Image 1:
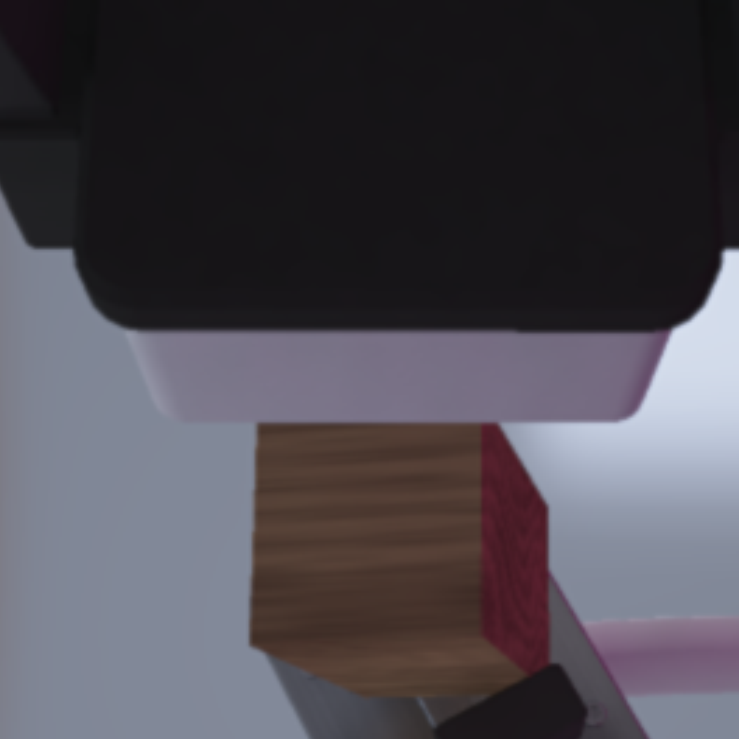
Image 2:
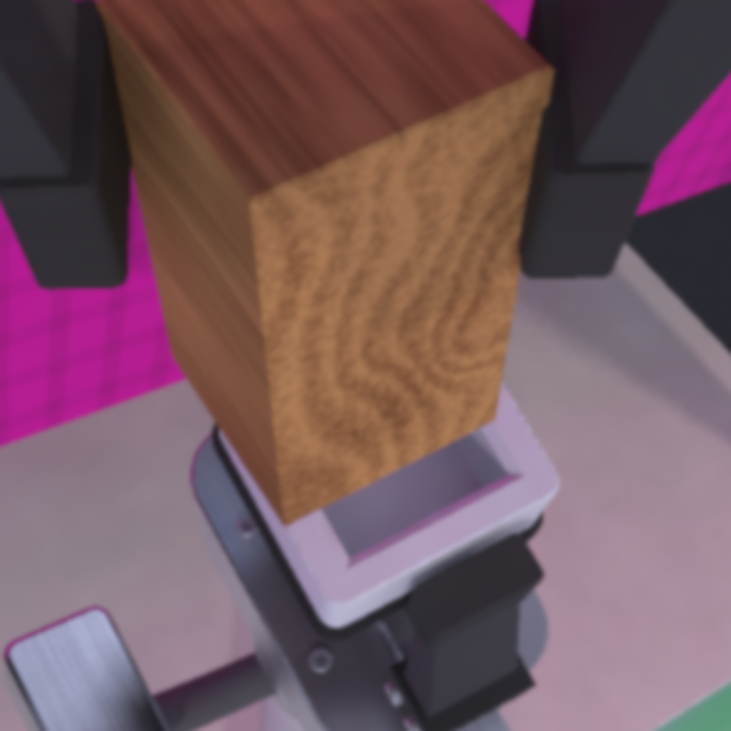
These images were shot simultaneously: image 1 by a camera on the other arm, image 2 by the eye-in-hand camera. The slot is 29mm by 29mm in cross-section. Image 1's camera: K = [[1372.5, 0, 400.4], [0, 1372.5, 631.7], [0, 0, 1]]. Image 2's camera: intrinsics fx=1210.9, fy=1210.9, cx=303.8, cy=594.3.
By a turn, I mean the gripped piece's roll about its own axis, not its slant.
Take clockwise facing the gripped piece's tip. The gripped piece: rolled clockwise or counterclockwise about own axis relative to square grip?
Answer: clockwise
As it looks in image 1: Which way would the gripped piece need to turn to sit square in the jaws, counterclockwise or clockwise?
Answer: counterclockwise
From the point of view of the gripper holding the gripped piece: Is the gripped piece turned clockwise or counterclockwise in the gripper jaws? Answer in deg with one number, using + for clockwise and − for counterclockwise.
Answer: -29
